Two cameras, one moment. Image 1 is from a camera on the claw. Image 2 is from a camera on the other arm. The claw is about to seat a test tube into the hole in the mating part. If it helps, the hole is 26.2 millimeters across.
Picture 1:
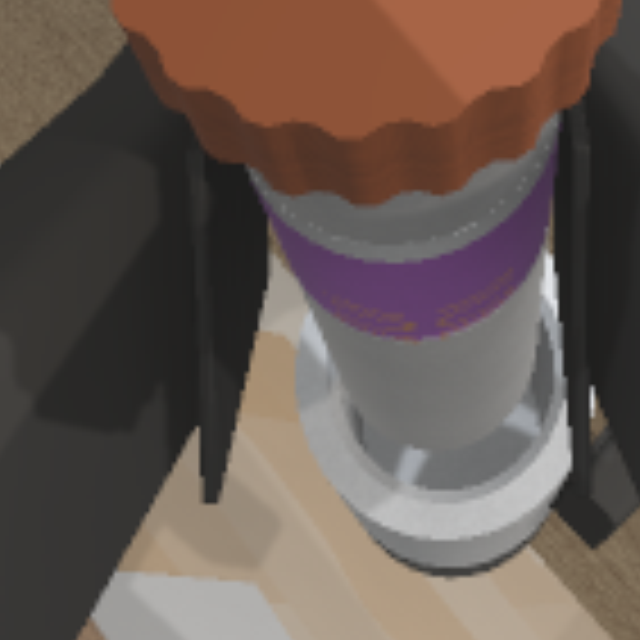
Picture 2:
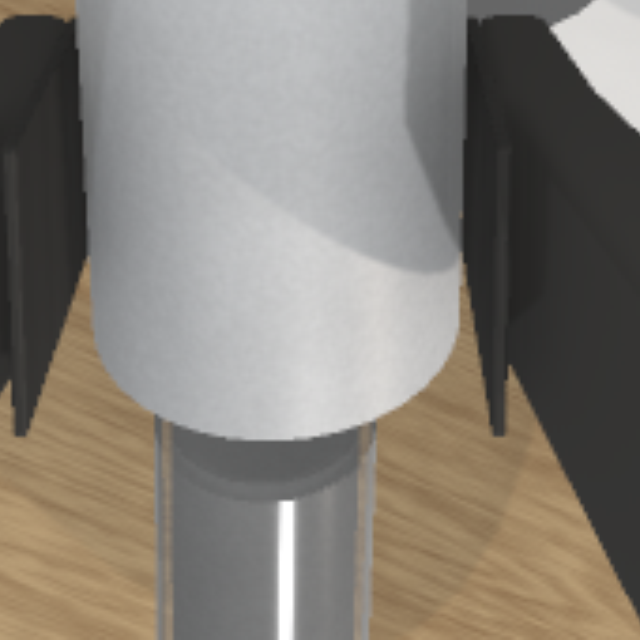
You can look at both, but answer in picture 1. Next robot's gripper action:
It's lined up and straight, so push it straight in.
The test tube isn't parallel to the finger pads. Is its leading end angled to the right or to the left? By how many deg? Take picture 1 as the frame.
0°
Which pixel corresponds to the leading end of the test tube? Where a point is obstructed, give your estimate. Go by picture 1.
(436, 342)
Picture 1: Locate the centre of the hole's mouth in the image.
(446, 367)
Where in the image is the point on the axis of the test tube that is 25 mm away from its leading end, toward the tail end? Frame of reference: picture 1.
(429, 295)
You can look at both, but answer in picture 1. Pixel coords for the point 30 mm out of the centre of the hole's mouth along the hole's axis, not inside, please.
(442, 322)
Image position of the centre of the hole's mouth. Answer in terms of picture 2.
(277, 305)
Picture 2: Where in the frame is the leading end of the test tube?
(266, 407)
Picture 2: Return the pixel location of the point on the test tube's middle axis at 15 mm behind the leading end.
(264, 528)
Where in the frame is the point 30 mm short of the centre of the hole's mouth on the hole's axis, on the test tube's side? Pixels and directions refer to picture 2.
(280, 550)
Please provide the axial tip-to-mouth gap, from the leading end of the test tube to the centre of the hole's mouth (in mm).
12.1
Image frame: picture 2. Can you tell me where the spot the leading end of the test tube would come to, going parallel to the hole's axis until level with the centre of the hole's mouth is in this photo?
(264, 305)
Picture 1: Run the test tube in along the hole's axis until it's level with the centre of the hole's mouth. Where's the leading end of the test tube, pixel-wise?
(438, 359)
